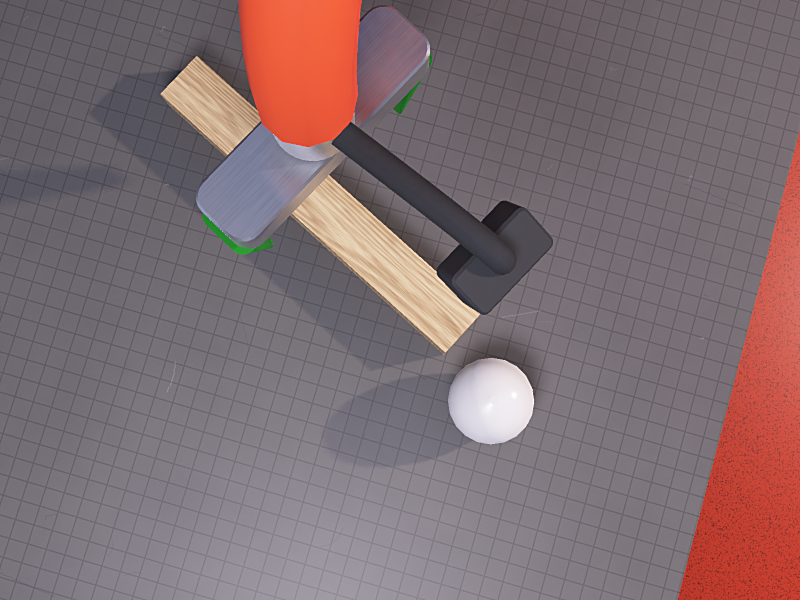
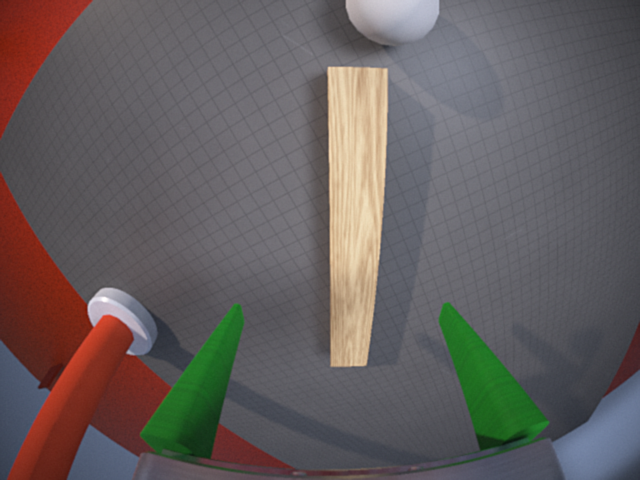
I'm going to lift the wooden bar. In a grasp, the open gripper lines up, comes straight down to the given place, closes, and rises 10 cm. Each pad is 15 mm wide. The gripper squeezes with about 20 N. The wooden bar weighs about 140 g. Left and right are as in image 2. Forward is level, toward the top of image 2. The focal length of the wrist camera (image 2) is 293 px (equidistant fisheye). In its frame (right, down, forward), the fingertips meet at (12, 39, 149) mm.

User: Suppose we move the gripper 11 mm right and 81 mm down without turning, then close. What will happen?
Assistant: It's held firmly, and lifts cleanly.

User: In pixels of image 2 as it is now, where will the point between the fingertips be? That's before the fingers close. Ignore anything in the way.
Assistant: (353, 241)
